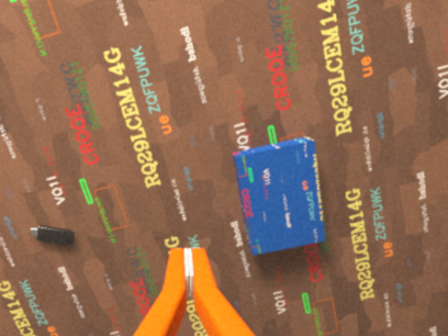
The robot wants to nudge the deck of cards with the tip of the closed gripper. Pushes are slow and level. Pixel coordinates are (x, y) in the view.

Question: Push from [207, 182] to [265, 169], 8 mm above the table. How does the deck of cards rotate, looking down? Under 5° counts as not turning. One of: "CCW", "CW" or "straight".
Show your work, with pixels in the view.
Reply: In the view, it goes mostly right.
The center of mass is at [278, 197].
The push's line passes above the center of mass.
Pushing right, above the center of mass, turns it clockwise.
Answer: CW
